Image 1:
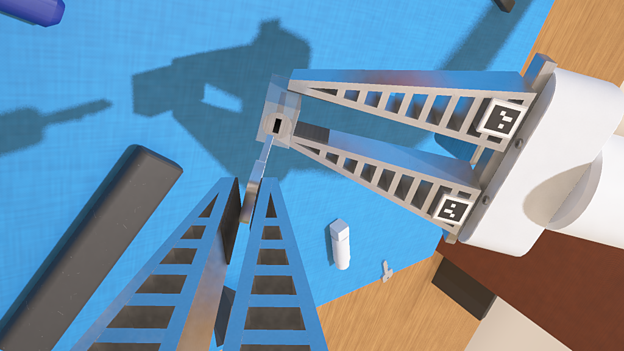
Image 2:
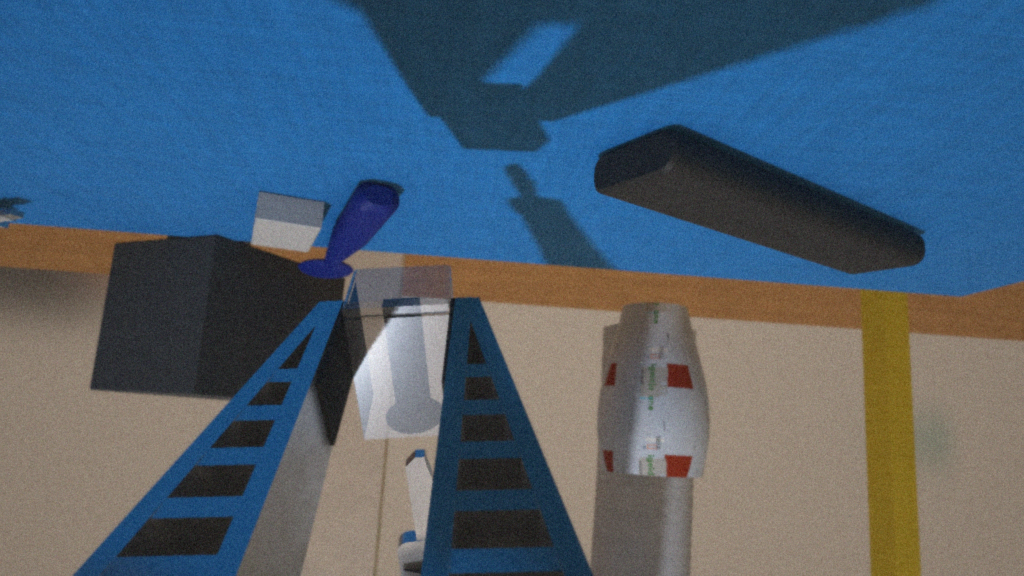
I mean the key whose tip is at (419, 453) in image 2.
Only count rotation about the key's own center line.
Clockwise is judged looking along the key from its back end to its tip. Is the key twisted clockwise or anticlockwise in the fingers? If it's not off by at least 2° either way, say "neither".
Clockwise

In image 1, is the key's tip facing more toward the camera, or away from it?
Away
